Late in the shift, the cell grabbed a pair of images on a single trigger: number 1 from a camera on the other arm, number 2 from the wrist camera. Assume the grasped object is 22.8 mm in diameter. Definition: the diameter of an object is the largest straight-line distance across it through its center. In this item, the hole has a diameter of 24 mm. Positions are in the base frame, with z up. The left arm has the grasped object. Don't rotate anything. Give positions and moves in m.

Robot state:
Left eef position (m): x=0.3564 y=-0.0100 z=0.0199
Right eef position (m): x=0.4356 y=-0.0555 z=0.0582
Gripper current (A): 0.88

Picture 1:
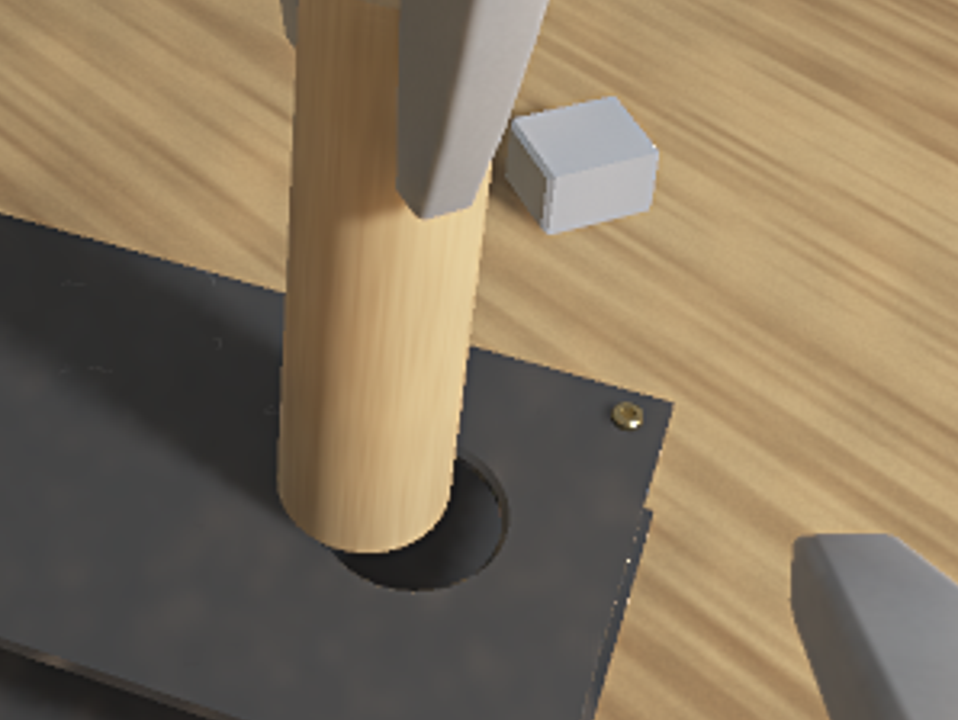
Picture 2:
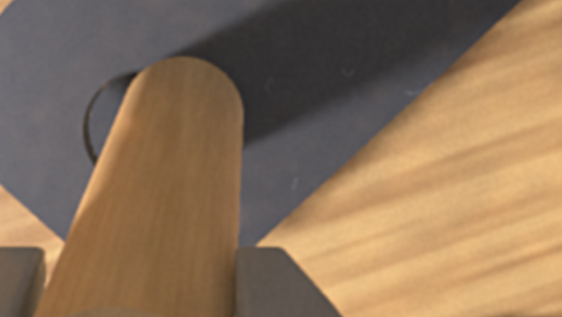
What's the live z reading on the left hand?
0.0199
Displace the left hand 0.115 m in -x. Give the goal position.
x=0.2414 y=-0.0100 z=0.0199
